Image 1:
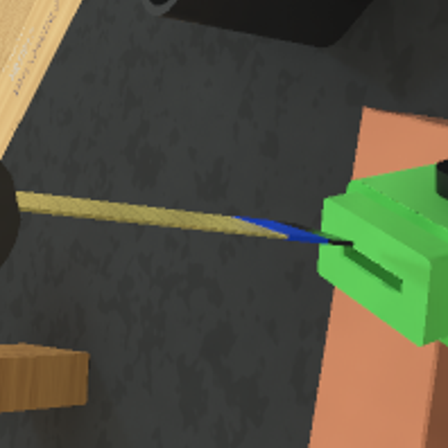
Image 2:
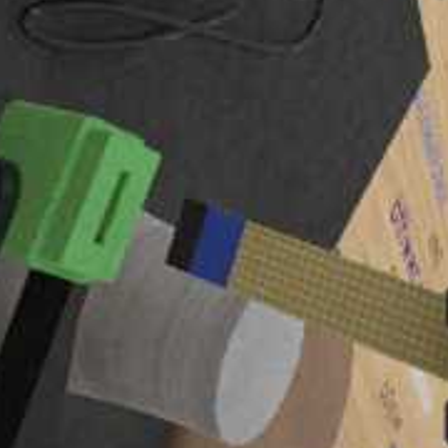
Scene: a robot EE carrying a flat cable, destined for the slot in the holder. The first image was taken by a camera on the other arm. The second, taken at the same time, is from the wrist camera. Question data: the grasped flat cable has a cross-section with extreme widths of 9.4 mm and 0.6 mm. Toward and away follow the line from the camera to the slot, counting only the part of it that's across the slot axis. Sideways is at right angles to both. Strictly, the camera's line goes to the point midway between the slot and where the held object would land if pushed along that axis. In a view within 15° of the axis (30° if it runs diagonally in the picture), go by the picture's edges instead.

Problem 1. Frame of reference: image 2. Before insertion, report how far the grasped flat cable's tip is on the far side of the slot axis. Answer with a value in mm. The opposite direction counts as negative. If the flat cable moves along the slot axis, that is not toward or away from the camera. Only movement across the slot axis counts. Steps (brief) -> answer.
Image 2: tip at x=175, y=230, slot at x=112, y=207
Image 1: tip at x=323, y=234, slot at x=369, y=267
Let g be the gap along the axis, d the offset away from image 2's camera, and s the offset downward in image 2
s ≈ 0.4 mm
In image 2 it looks 9.3 mm out along the axis: 0.66 g + 0.75 d = 9.3
In image 1 it looks 4.1 mm out along the axis: 0.79 g - 0.31 d - 0.53 s = 4.1
Solving: g = 7.7 mm, d = 5.6 mm
So: 5.6
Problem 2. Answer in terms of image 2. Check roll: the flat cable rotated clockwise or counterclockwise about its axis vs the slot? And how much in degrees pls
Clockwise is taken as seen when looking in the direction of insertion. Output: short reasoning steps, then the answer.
Across its tip, its midline runs from x=165, y=263 to x=186, y=197
Matched to the slot, that would run from x=162, y=263 to x=189, y=198
So it's rolled about 10° counterclockwise
So: 10° counterclockwise
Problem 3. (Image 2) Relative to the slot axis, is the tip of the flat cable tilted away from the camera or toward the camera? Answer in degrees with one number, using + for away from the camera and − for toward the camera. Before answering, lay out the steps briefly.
Tip at x=175, y=230
30 mm back along its center line: x=372, y=308
If it were straight, that would be at x=347, y=284
The difference has a component of 39.5 px away from the camera
At about 4.57 px/mm, that's 39.5 / 4.57 = 8.6 mm
Its rear end leans asin(8.6 / 30) = 17° that way, so its tip points toward the camera
So: -17
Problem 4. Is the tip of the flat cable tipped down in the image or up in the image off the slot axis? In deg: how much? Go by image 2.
4° up
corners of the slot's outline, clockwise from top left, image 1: x=342, y=242, x=400, y=280, x=399, y=294, x=341, y=255
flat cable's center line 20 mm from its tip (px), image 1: x=184, y=219
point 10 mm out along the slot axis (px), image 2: x=160, y=222
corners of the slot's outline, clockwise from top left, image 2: x=122, y=170, x=130, y=174, x=102, y=245, x=94, y=242
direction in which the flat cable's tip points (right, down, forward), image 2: [-0.87, -0.22, 0.44]
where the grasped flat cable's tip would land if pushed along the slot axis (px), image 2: x=139, y=219
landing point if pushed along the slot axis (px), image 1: x=374, y=222
